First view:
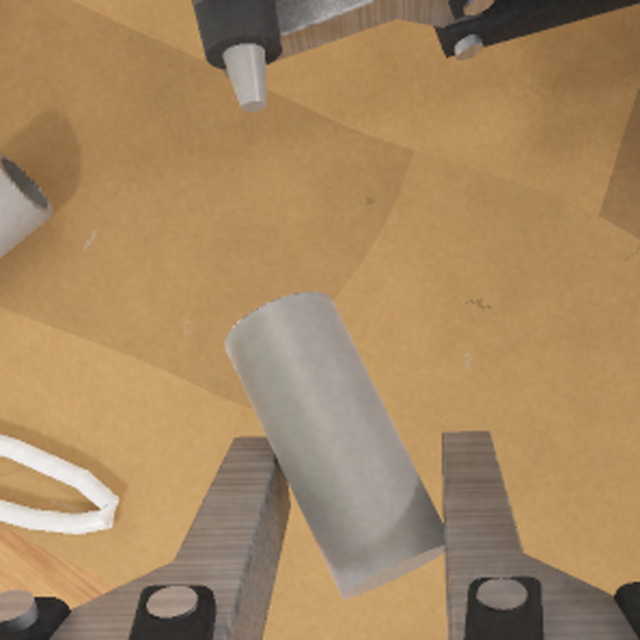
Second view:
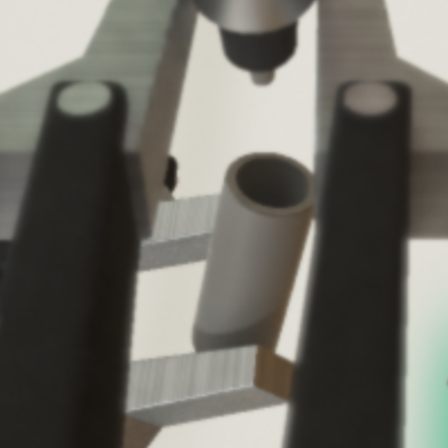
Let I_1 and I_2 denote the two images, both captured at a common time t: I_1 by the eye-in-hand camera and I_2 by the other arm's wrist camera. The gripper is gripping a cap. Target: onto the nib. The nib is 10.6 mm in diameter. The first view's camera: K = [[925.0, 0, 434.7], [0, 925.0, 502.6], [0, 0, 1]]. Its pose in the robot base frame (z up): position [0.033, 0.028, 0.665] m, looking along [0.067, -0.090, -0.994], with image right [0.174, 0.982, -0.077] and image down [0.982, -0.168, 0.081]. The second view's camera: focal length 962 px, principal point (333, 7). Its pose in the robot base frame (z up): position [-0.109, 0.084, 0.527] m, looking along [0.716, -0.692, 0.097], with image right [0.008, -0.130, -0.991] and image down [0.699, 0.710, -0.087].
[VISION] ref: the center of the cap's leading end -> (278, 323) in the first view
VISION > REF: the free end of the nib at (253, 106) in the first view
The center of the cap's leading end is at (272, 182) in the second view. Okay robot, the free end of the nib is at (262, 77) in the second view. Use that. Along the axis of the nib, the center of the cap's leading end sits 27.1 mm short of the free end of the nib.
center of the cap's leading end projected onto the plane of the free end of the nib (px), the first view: (239, 108)

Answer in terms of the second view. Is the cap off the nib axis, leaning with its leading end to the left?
no
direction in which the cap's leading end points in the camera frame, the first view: [-0.44, -0.89, 0.15]

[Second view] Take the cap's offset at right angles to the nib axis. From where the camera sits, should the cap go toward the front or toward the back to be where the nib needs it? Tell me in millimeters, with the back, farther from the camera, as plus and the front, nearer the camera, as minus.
-2 mm

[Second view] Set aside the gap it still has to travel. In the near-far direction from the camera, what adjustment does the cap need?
Move it nearer the camera.
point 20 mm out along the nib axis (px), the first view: (283, 265)
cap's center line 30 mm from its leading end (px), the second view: (239, 317)

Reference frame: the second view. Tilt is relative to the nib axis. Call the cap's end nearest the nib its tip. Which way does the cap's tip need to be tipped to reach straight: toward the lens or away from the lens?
Toward the lens, by 14°.

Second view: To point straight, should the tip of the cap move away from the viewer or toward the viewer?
toward
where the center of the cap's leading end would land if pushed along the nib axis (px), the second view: (263, 66)
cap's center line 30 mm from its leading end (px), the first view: (380, 534)
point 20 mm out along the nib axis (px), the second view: (269, 165)

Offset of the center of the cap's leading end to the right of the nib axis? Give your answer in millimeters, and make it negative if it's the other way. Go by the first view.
-2

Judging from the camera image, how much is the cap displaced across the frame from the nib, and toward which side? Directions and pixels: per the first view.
2 mm toward the left

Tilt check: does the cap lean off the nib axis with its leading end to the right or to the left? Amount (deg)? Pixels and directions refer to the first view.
left, 14°
